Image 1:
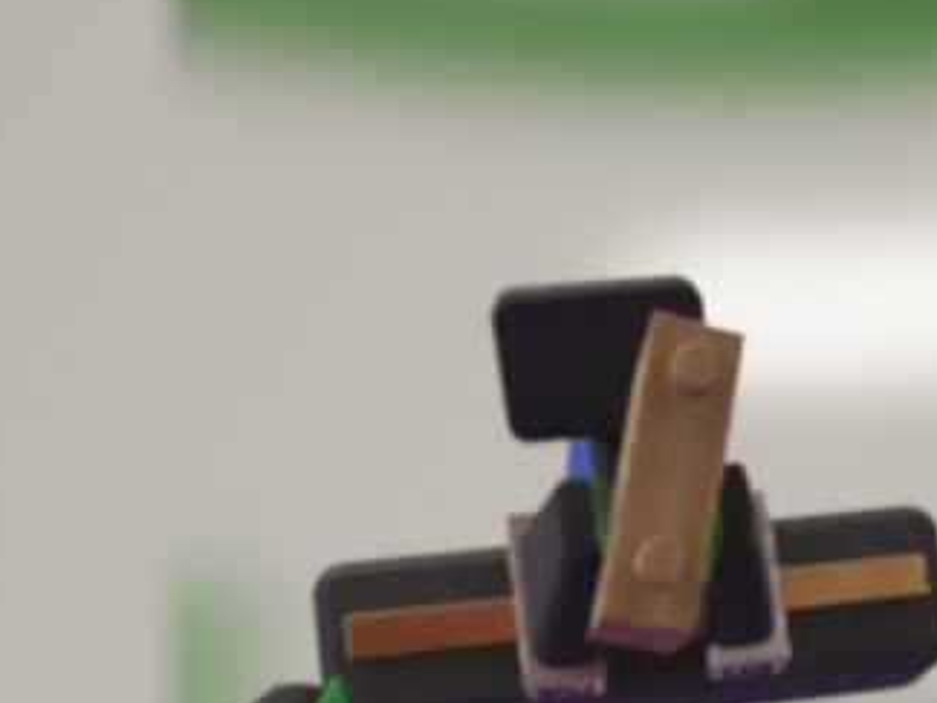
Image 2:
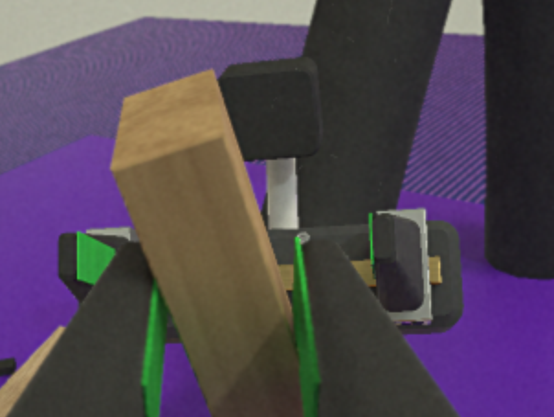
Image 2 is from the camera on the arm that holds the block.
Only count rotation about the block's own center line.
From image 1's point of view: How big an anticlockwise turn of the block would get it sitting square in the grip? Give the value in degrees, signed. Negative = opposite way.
+17

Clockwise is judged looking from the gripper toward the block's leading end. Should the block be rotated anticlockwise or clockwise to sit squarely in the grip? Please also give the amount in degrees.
17° clockwise

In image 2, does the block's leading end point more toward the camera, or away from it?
Away

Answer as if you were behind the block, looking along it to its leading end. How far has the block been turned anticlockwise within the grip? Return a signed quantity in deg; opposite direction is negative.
+17
